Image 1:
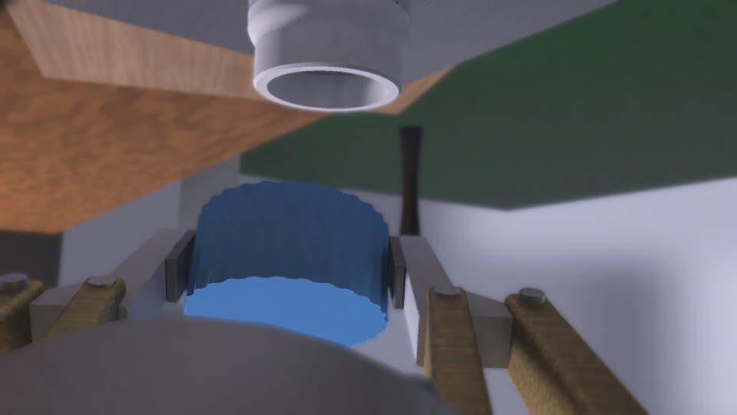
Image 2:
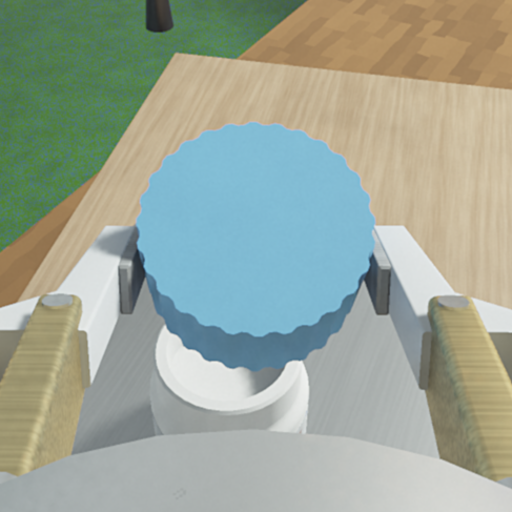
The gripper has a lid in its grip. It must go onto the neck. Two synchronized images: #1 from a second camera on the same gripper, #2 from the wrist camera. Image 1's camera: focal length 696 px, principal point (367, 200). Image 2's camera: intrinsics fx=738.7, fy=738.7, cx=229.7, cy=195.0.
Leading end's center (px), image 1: (295, 230)
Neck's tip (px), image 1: (327, 91)
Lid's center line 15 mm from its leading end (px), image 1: (289, 289)
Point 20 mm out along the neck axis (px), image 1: (325, 167)
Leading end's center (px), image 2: (252, 267)
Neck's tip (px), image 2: (227, 348)
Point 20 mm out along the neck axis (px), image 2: (225, 294)
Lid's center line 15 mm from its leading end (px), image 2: (254, 236)
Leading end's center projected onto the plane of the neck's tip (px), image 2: (252, 374)
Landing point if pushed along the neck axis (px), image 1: (301, 80)
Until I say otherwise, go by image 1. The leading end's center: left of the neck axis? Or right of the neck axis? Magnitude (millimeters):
7 mm left
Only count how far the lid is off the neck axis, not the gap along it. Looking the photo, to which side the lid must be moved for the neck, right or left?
Right
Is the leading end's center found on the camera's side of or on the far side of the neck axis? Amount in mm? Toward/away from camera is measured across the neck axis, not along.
8 mm to the camera's side
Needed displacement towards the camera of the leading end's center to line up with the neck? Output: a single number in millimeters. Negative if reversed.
-8
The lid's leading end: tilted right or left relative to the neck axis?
Right
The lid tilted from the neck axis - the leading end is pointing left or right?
Right
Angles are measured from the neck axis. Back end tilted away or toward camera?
toward
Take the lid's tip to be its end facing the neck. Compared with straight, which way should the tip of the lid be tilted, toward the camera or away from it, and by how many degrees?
Toward the camera, 21°
